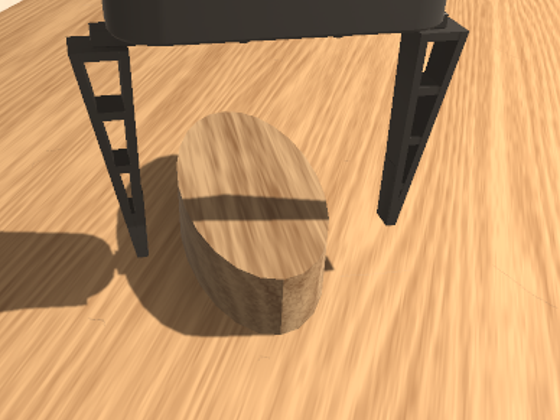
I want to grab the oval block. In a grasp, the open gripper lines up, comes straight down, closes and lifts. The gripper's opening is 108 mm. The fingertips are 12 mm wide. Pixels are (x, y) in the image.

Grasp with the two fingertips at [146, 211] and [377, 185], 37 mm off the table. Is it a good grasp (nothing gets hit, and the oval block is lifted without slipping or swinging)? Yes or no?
No
